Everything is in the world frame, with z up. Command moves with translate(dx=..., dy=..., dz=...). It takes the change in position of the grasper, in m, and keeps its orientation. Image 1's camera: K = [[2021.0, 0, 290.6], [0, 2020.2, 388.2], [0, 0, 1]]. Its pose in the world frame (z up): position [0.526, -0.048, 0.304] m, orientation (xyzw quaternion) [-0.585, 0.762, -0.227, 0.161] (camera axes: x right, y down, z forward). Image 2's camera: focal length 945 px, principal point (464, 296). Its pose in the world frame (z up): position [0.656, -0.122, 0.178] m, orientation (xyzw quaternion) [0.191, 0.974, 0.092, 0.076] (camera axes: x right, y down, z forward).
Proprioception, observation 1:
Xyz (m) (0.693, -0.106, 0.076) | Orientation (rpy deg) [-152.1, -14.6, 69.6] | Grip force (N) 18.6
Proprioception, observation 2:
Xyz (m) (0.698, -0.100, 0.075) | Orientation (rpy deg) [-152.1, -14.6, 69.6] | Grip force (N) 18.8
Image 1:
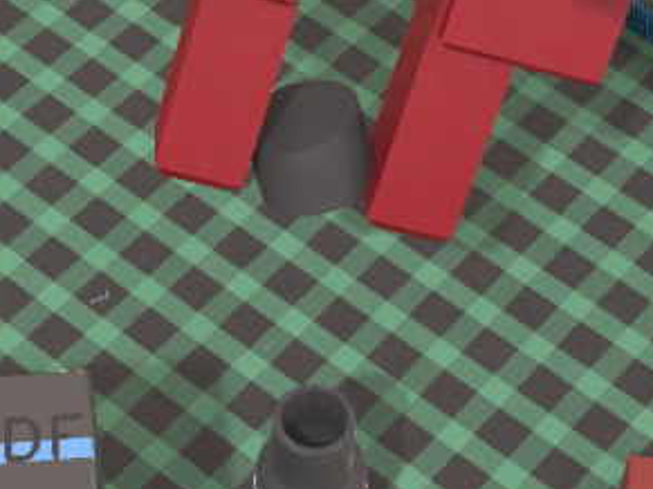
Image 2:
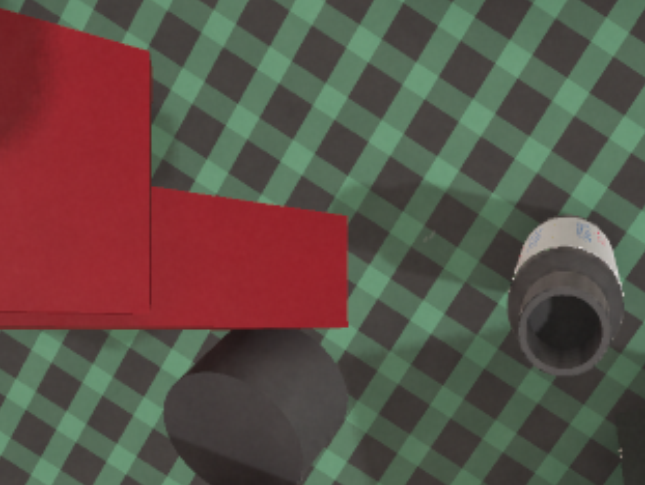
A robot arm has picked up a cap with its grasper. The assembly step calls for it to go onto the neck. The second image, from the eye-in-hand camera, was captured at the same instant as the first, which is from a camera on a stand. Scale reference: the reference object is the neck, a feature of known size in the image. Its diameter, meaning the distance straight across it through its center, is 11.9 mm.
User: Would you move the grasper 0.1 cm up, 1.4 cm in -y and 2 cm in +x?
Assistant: translate(dx=0.020, dy=-0.014, dz=0.001)
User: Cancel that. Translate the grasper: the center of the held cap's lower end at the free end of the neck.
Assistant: translate(dx=-0.032, dy=0.009, dz=-0.012)
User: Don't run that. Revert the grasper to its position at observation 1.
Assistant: translate(dx=-0.005, dy=-0.006, dz=0.001)
